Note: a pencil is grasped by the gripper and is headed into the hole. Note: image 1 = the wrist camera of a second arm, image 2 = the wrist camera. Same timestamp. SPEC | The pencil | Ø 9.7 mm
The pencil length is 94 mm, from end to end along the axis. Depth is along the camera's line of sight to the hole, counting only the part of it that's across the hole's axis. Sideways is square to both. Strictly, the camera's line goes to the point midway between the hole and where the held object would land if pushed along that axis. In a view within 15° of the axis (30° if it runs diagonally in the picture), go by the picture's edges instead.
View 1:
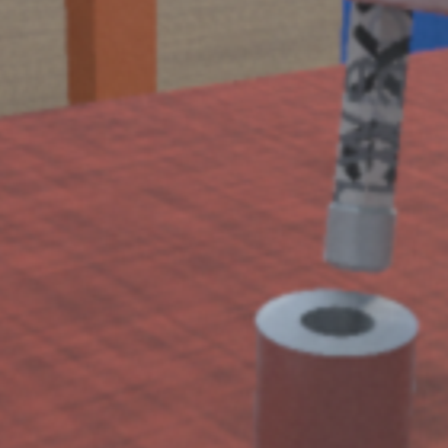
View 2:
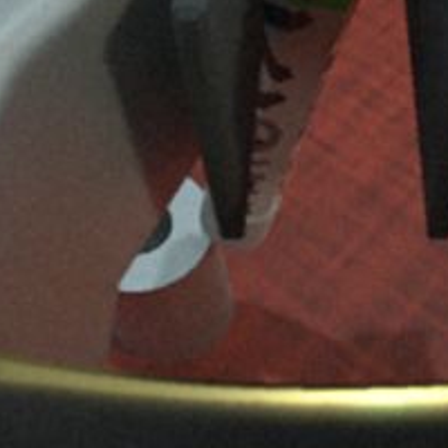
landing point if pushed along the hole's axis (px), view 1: (356, 283)
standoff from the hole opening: 2.2 mm
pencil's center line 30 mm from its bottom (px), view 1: (378, 55)

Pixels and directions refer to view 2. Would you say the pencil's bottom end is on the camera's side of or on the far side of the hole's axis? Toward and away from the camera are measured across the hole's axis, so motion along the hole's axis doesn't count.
camera's side
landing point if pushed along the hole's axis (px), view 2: (234, 231)
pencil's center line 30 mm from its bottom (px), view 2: (280, 85)
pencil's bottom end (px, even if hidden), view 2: (233, 222)
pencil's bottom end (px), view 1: (357, 268)

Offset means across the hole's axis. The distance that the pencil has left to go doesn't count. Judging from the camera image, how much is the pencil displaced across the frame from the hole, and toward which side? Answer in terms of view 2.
12.9 mm toward the right

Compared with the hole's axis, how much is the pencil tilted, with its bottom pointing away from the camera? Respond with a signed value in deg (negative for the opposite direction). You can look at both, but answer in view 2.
6
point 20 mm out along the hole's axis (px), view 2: (106, 138)

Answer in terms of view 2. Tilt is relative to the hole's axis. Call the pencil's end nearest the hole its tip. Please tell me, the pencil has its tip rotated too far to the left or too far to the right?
Too far to the left.

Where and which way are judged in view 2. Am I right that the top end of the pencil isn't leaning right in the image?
No
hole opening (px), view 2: (138, 224)
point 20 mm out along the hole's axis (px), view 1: (343, 180)
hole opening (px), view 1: (337, 321)
